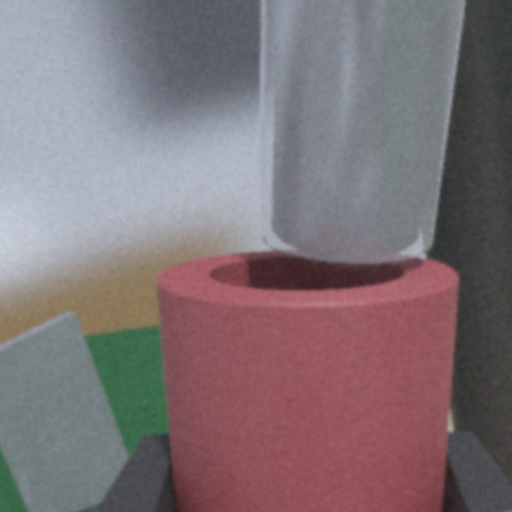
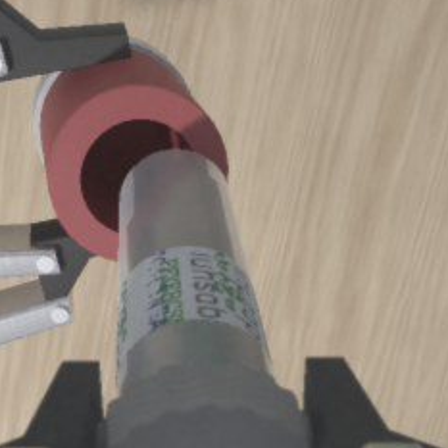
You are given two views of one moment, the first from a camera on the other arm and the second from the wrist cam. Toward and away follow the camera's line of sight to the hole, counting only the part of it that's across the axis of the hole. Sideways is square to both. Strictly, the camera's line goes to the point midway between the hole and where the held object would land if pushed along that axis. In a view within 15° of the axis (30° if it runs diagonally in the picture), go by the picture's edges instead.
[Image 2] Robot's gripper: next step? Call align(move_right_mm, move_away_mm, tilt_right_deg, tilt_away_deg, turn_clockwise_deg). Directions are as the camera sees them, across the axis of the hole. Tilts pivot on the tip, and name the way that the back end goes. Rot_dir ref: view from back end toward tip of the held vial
align(-4.7, -6.8, 9, -1, 0)
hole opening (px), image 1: [306, 271]
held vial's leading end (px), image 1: [344, 243]
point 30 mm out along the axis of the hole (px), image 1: [304, 7]
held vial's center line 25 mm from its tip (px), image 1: [359, 35]
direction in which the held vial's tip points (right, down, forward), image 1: [-0.05, 0.85, 0.52]
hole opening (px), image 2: [140, 179]
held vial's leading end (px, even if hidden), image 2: [174, 200]
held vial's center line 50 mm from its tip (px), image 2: [188, 326]
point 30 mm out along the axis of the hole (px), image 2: [163, 231]
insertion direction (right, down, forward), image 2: [-0.19, -0.52, 0.83]
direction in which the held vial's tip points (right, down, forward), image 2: [-0.05, -0.59, 0.80]
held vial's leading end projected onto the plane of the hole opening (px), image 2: [172, 196]
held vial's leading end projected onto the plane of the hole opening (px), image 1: [344, 262]

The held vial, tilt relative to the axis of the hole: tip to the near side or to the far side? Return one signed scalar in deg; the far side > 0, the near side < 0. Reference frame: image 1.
8.1

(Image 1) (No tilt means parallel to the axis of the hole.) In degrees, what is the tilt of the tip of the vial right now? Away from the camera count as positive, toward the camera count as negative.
+8.1°
